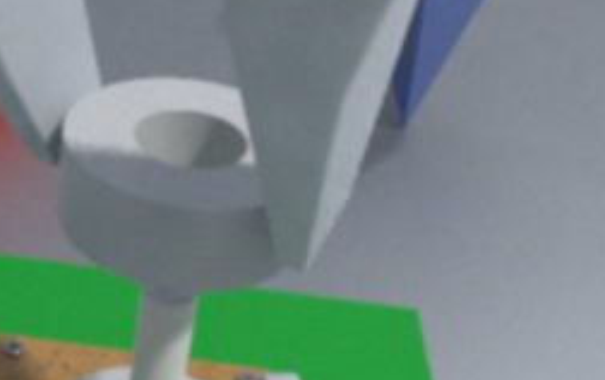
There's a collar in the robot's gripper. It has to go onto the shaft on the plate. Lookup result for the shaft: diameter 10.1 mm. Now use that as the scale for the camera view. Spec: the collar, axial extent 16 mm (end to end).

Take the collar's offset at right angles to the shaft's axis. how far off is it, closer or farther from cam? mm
closer, 2.3 mm
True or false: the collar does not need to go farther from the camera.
False
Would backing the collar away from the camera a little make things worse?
No
